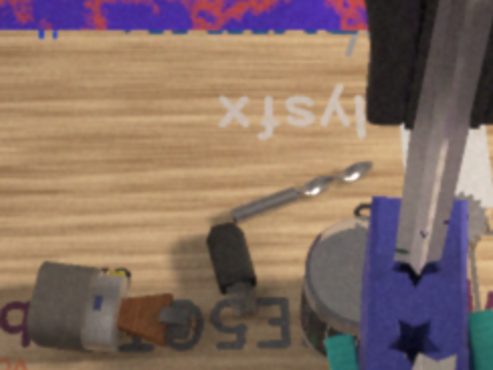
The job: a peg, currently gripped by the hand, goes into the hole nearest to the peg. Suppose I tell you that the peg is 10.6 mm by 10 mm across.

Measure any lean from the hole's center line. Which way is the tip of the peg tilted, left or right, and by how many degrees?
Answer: Right, 3 degrees
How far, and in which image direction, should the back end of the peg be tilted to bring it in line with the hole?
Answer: 3° to the right
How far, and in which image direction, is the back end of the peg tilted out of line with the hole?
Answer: 3° to the left
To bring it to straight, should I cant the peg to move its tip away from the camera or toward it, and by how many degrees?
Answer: Tip away from the camera, 8°
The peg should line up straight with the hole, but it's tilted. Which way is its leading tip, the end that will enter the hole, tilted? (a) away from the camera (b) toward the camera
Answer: b
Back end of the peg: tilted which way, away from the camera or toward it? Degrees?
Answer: Away from the camera, 8°
